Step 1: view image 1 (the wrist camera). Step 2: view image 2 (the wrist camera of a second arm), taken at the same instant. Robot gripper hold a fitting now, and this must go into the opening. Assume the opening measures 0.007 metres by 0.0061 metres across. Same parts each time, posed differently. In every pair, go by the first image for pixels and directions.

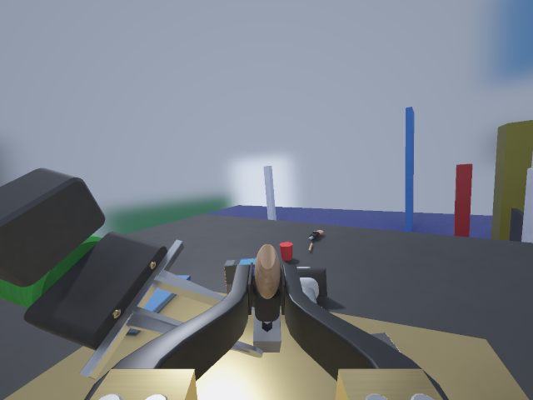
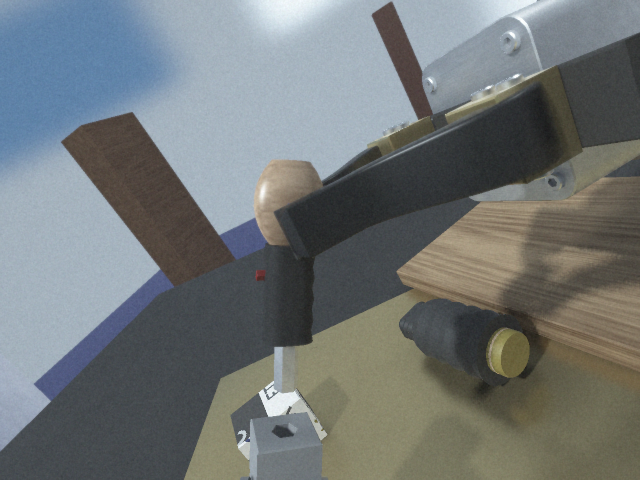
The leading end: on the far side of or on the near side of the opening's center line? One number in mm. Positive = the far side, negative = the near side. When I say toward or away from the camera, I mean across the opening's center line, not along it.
0.0

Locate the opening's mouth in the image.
(267, 325)

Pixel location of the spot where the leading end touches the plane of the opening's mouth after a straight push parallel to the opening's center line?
(267, 325)

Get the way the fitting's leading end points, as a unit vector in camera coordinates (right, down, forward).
[0.00, 0.74, 0.68]

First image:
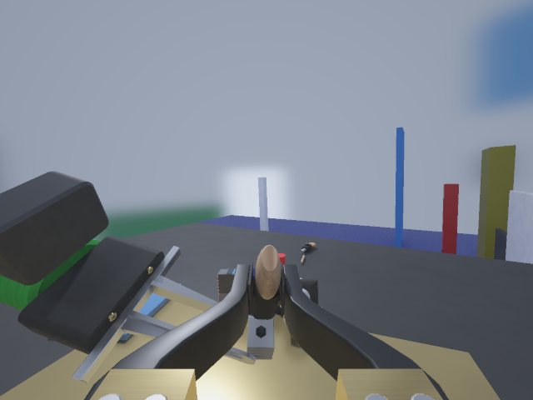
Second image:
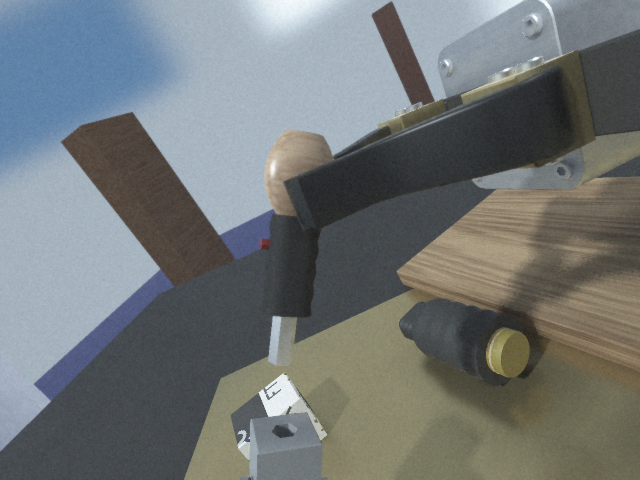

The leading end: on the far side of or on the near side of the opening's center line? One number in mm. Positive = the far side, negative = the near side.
+1.7

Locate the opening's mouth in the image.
(261, 331)

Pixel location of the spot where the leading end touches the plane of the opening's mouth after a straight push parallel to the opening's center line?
(261, 328)

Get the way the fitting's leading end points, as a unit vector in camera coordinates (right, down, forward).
[-0.06, 0.71, 0.70]

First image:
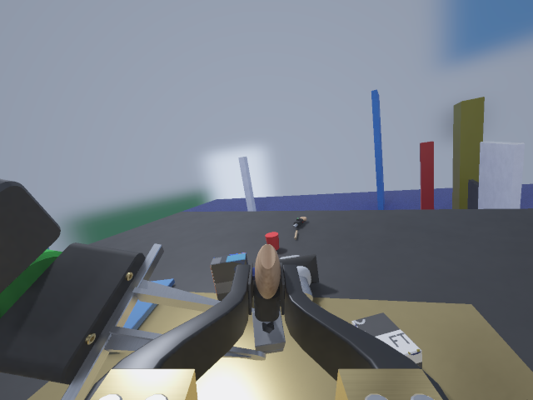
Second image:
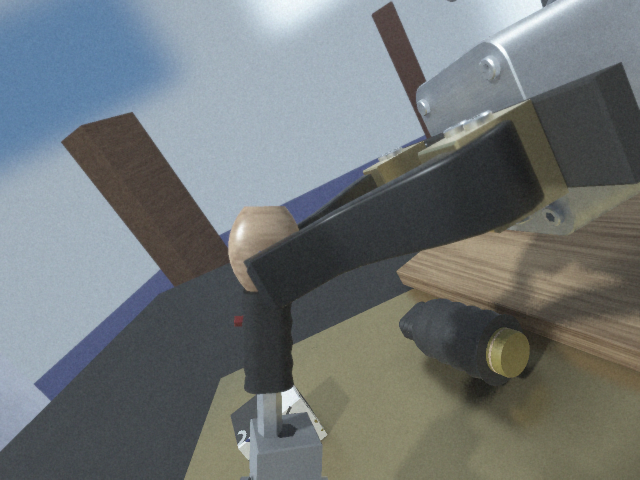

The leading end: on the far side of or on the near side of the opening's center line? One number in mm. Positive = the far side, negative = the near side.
+3.9

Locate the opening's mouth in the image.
(268, 326)

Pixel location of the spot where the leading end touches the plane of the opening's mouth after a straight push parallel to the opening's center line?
(266, 318)

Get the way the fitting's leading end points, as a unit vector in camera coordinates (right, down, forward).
[0.00, 0.74, 0.67]

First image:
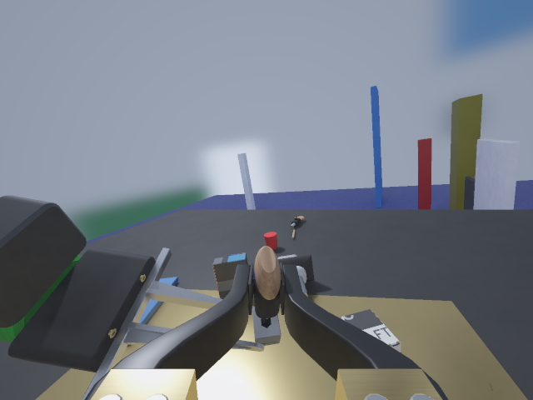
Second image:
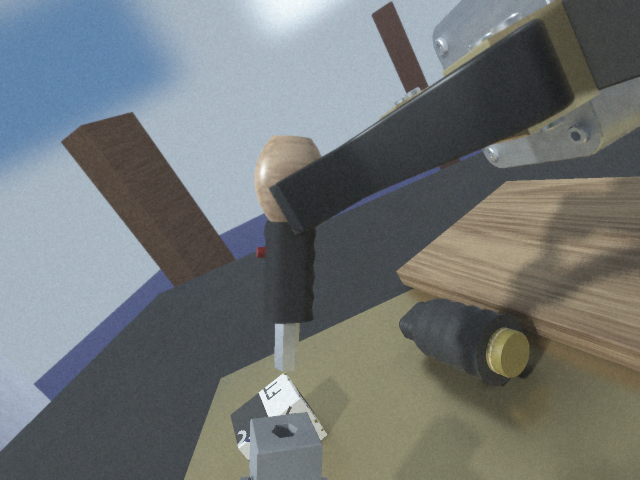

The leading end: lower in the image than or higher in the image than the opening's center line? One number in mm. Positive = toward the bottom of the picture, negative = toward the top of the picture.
+0.1

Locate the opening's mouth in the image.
(266, 321)

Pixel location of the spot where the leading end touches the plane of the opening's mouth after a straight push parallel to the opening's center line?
(266, 321)

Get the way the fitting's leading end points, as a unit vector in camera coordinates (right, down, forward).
[-0.01, 0.69, 0.72]

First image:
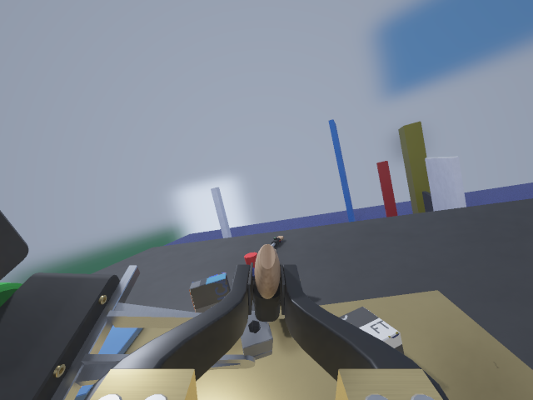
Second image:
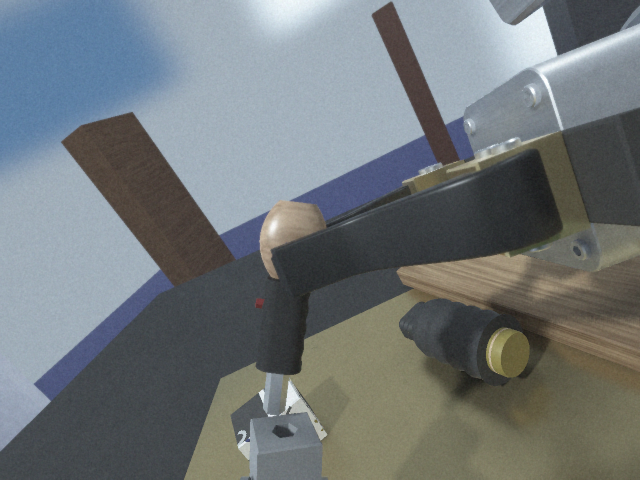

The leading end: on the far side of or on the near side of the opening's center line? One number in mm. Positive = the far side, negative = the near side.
+3.6

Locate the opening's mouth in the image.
(254, 326)

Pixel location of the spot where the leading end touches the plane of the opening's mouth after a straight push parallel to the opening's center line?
(267, 319)

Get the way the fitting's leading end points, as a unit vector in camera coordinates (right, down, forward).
[0.00, 0.74, 0.68]

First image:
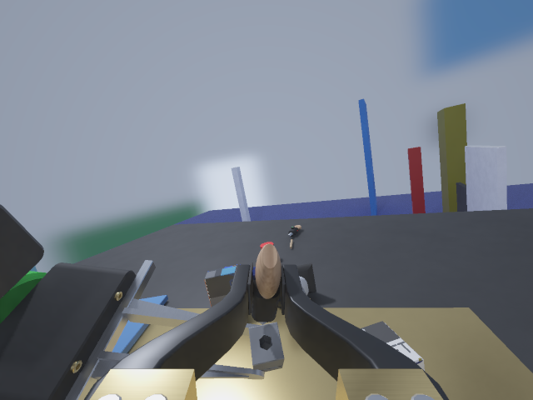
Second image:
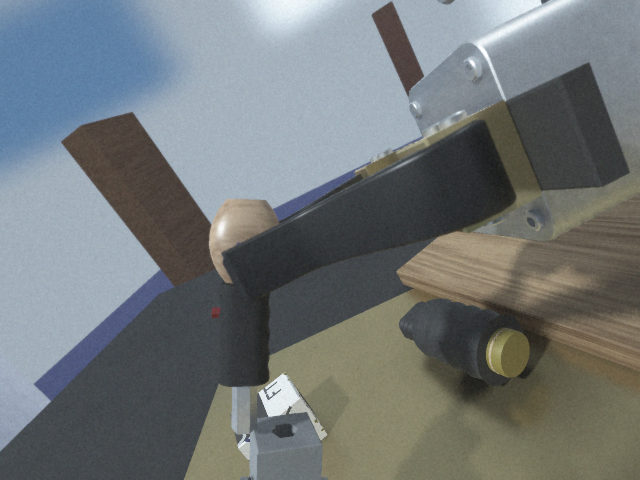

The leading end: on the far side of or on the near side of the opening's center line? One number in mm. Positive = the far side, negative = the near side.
+10.7

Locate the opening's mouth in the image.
(265, 342)

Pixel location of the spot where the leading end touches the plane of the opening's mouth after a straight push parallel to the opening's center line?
(262, 319)

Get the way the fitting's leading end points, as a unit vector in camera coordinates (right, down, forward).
[-0.05, 0.74, 0.67]
